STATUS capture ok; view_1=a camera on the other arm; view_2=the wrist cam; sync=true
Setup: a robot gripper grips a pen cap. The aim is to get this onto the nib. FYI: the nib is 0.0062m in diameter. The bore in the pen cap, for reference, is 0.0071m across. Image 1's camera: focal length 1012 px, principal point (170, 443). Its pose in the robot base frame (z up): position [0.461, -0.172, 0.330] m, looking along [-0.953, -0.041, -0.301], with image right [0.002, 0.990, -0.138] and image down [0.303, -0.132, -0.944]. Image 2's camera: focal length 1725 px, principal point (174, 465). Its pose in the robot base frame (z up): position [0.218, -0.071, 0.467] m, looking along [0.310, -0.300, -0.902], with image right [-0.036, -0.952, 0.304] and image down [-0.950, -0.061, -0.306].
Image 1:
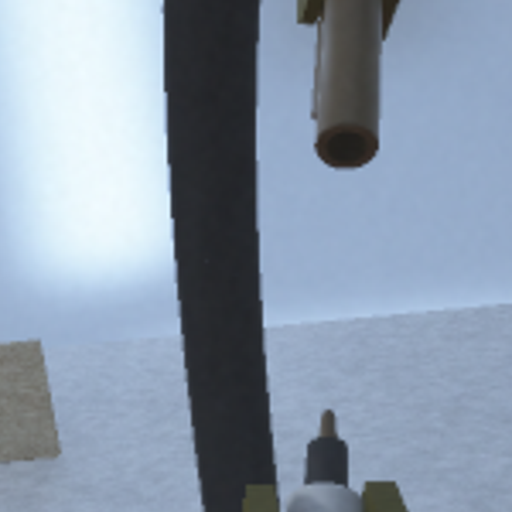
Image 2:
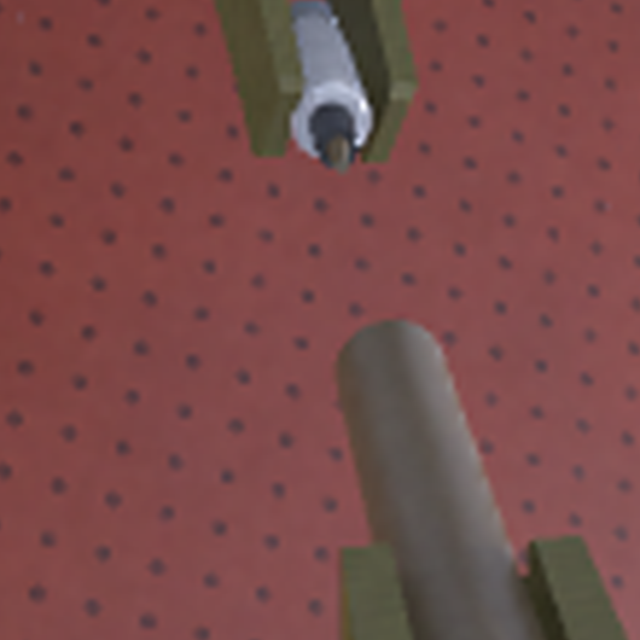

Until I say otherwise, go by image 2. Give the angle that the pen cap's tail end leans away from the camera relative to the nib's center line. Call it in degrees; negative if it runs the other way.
-3

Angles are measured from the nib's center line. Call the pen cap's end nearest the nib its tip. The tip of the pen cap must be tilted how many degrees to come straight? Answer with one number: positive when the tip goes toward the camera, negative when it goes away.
+3°

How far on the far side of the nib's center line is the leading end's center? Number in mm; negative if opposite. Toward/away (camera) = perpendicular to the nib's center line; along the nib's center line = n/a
-1.9

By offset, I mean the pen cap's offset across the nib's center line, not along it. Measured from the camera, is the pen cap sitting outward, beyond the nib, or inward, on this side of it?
Inward
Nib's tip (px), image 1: (328, 413)
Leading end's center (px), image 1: (346, 147)
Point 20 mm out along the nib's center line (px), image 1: (331, 308)
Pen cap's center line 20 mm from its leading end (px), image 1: (350, 69)
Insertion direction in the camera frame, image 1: [-0.11, 0.83, -0.55]
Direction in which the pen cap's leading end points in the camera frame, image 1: [-0.12, 0.86, -0.50]
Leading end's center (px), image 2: (388, 368)
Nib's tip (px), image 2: (342, 166)
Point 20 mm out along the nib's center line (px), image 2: (360, 232)
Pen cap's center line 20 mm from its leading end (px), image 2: (417, 466)
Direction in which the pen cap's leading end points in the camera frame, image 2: [-0.02, -0.49, 0.87]
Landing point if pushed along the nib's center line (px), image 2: (333, 154)
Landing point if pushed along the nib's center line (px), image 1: (340, 408)

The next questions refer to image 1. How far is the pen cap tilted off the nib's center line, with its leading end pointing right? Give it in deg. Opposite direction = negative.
-1
